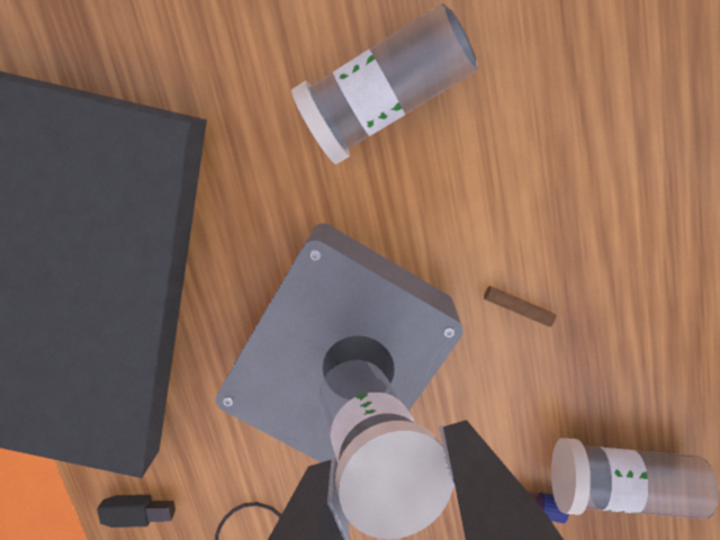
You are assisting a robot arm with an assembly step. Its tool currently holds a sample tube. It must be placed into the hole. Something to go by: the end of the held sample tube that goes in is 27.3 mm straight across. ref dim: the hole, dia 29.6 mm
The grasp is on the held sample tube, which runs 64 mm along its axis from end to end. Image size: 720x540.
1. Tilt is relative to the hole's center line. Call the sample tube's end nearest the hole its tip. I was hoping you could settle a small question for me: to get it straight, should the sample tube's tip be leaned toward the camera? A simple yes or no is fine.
Yes
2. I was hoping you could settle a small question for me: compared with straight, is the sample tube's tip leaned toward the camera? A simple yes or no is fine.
No
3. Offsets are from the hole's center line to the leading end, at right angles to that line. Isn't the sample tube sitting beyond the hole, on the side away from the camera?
Yes
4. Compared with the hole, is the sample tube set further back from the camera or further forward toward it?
Further back
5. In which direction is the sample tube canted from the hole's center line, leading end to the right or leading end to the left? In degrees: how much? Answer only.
Left, 13 degrees
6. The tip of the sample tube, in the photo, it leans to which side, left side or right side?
left
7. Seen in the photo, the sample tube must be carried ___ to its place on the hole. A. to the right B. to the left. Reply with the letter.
A
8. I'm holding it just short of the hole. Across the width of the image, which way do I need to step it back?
To the right.
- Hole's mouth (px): (358, 369)
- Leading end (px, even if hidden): (353, 393)
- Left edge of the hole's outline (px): (322, 365)
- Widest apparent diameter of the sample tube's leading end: 65 px
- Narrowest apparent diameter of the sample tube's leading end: 58 px
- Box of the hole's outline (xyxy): [322, 335, 394, 401]
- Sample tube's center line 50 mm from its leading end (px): (385, 460)
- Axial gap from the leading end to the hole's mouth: 17.5 mm
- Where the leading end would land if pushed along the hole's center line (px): (355, 372)
